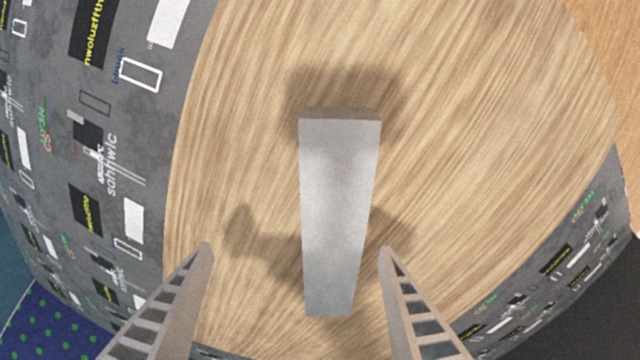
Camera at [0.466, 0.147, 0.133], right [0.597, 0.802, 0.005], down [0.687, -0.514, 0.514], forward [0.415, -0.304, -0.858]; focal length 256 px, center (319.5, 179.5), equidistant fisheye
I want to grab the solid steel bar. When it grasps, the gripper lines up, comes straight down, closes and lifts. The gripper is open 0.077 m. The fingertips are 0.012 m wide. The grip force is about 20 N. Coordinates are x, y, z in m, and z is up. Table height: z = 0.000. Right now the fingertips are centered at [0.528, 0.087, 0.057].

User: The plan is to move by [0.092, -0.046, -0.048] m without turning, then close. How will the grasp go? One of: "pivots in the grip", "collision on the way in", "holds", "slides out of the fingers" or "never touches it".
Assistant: pivots in the grip

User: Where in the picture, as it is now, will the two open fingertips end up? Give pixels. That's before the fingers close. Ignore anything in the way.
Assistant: [281, 291] and [371, 291]

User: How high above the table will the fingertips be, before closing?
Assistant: 0.009 m

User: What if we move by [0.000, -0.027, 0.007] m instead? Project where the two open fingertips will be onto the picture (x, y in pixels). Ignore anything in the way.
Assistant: [179, 278] and [330, 289]

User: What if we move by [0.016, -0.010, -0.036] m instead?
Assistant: [240, 230] and [366, 232]

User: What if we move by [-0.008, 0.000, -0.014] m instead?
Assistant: [209, 221] and [366, 225]

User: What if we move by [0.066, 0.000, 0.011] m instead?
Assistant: [301, 329] and [429, 321]
